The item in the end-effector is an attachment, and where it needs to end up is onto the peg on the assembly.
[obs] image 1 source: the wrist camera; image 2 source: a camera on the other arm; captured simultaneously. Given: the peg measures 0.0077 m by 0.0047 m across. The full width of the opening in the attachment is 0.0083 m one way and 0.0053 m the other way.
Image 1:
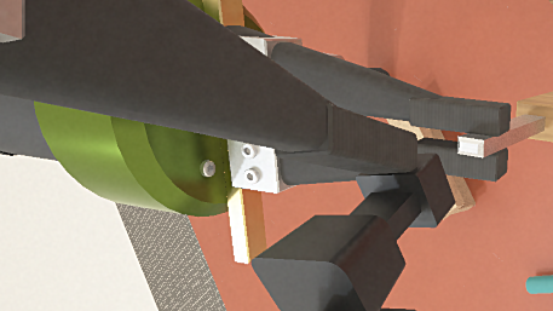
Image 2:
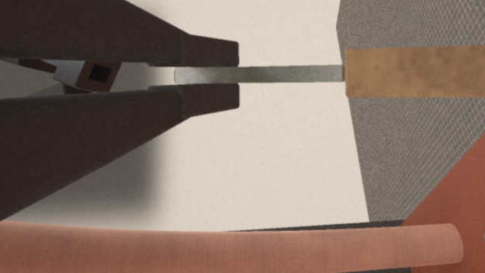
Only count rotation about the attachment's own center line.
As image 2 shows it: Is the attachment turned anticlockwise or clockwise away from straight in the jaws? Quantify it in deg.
2° anticlockwise

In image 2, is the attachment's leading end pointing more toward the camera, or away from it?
Toward
